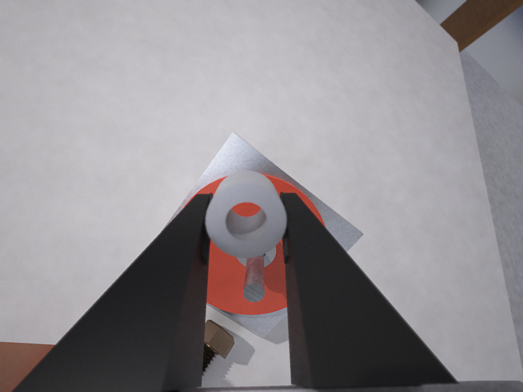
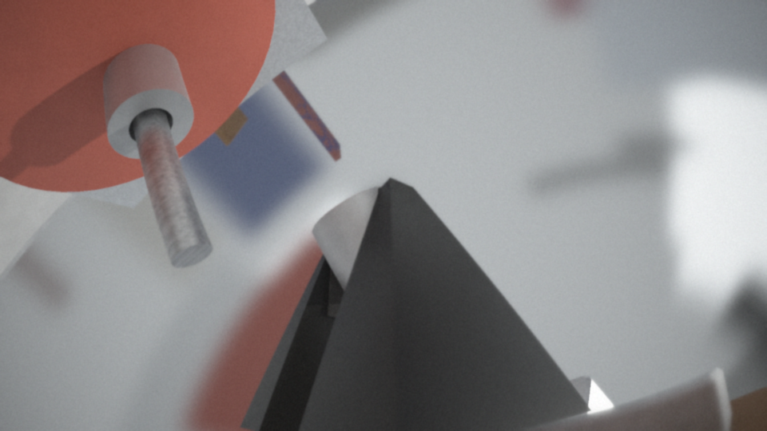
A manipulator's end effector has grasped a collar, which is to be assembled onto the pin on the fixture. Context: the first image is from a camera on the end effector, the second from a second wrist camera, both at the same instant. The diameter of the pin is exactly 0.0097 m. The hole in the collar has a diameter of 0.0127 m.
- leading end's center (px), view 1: (246, 201)
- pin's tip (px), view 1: (253, 293)
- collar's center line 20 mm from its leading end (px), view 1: (246, 220)
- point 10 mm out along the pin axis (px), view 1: (253, 309)
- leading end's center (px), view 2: (352, 210)
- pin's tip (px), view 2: (192, 256)
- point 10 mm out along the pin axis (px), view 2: (210, 299)
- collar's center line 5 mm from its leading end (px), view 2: (361, 226)
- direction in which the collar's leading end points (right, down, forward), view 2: [-0.51, -0.84, 0.19]
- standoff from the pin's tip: 2.0 mm
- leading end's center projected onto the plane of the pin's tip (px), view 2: (348, 205)
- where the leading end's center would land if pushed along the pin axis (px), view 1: (246, 200)
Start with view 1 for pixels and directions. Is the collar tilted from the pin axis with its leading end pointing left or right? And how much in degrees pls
left, 3°
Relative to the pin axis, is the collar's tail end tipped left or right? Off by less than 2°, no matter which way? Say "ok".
right
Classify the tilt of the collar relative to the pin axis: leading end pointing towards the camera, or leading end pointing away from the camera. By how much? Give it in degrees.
away, 1°
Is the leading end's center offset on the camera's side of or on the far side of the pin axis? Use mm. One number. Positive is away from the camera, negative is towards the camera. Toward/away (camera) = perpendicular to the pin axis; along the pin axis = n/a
-43.2
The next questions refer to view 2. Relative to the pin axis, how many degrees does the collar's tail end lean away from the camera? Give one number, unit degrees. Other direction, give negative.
3
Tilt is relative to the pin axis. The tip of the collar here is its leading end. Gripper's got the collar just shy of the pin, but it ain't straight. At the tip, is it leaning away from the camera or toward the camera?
Toward
